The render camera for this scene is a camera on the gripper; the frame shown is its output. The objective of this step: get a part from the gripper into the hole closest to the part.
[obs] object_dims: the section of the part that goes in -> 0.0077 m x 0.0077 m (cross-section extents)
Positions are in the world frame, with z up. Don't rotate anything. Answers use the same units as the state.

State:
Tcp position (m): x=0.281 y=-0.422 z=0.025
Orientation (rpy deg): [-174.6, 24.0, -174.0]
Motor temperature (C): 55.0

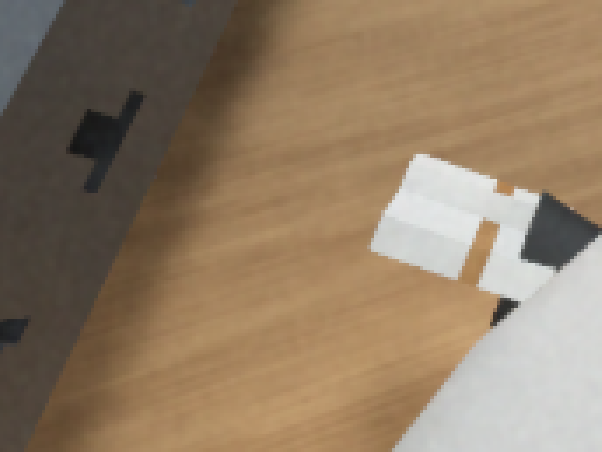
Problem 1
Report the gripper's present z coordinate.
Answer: 0.025
